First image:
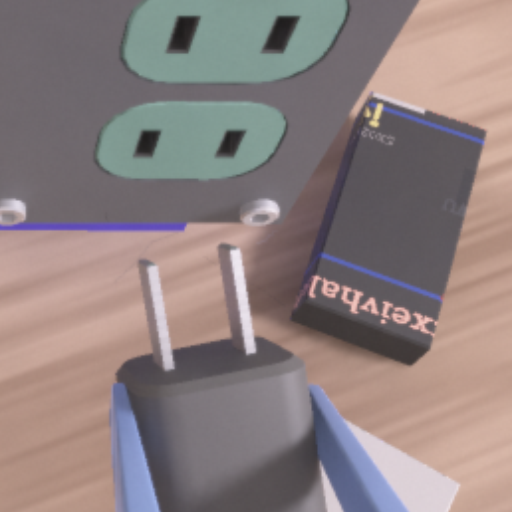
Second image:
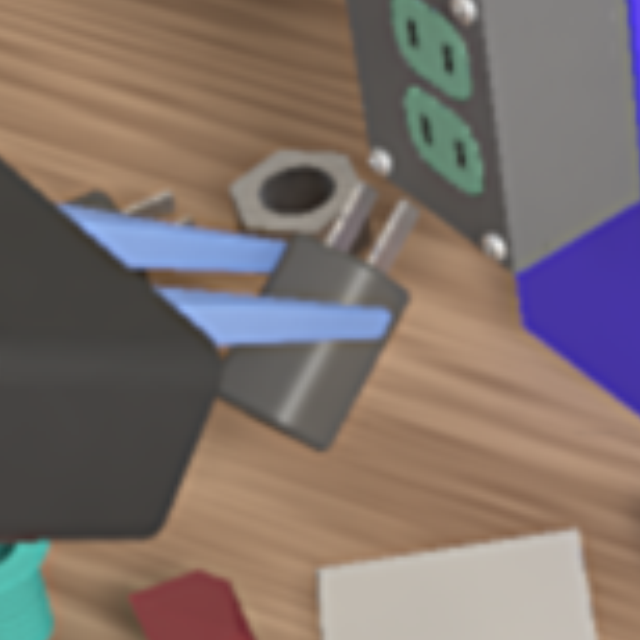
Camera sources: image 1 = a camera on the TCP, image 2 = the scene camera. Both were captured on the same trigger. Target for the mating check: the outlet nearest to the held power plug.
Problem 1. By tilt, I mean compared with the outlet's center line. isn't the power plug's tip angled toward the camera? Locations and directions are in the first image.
yes
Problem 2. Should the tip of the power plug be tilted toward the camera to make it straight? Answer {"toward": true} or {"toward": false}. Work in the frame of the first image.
{"toward": false}
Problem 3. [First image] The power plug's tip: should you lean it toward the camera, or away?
away
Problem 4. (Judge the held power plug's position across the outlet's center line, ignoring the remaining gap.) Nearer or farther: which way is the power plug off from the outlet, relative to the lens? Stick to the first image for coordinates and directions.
Farther
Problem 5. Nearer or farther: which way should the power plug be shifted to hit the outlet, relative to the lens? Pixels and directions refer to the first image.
Nearer
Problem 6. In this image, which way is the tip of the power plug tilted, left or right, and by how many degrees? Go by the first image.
Left, 2.7 degrees
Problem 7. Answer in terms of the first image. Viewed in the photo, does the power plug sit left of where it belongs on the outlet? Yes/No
Yes
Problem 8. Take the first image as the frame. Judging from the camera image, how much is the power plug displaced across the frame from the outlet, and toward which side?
2 mm toward the left
